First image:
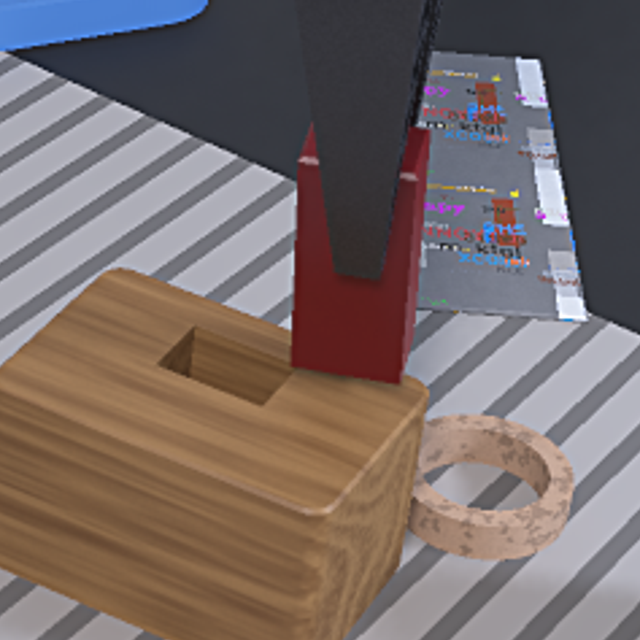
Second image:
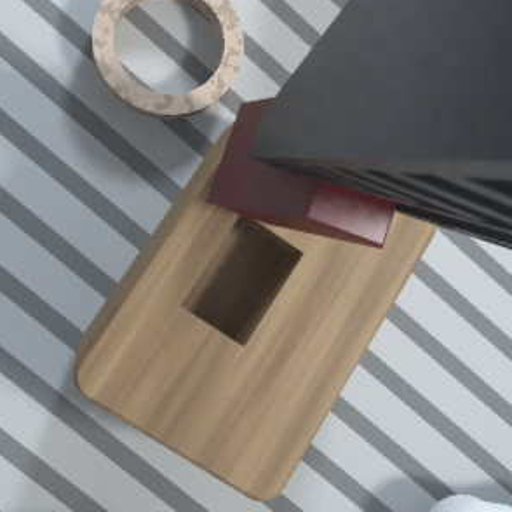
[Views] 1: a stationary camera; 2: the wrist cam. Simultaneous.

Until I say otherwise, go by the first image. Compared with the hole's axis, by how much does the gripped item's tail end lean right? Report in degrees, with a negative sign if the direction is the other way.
-4
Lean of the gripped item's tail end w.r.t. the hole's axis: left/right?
Left
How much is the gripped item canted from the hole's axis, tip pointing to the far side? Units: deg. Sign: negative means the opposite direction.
9
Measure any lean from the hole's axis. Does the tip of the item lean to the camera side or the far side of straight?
It leans to the far side, by 9°.
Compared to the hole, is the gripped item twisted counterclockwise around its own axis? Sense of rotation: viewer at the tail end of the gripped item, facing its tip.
Yes
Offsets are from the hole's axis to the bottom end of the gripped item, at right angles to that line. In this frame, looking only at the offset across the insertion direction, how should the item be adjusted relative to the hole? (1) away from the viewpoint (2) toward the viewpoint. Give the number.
2
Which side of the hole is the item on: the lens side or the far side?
the far side
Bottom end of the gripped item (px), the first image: (352, 353)
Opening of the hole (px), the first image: (228, 365)
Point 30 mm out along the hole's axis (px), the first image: (244, 222)
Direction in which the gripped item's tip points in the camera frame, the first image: [-0.01, 0.70, 0.71]
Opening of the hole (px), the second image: (243, 278)
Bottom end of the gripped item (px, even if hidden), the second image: (254, 164)
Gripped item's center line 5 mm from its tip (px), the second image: (263, 164)
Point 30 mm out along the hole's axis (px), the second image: (277, 286)
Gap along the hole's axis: 4 mm
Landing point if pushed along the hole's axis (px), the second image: (250, 166)
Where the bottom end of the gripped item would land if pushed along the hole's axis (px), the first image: (349, 372)
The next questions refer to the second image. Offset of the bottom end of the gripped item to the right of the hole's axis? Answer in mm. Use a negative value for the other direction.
1
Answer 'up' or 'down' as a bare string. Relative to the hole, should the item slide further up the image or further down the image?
down
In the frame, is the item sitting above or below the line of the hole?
Above
